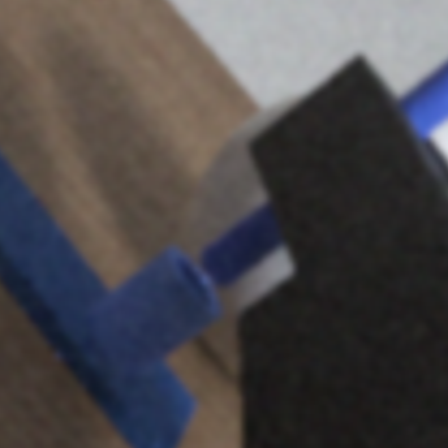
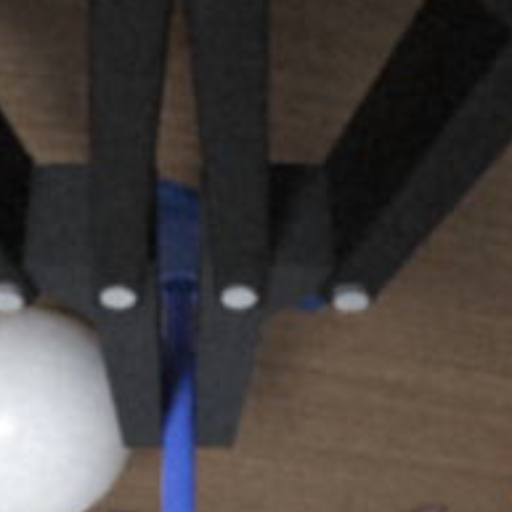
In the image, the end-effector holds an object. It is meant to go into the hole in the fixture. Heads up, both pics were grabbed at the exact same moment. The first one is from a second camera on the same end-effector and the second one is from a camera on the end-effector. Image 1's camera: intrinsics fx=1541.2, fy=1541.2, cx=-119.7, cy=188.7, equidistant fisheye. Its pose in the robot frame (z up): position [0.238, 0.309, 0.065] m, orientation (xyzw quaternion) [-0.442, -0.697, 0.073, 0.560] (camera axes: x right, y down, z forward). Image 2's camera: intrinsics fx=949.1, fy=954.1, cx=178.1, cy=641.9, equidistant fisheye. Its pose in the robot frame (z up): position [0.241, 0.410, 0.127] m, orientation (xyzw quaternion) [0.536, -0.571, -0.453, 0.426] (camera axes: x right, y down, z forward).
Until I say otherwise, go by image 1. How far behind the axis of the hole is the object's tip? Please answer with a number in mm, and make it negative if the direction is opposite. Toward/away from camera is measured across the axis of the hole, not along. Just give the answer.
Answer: 0.1
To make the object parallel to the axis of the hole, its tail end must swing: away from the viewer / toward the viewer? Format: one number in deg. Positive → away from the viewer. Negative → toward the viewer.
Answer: 0
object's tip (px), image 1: x=208, y=273
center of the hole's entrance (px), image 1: x=195, y=281
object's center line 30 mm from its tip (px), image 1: x=396, y=130
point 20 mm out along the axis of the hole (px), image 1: x=319, y=187
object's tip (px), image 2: x=178, y=296
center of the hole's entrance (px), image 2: x=179, y=288
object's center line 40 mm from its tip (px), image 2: x=178, y=479
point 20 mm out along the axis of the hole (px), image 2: x=179, y=373
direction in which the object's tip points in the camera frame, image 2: [0.00, -0.97, 0.23]
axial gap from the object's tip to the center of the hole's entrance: 2.0 mm
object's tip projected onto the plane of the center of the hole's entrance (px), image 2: x=178, y=288
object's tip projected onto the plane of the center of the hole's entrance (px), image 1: x=196, y=282
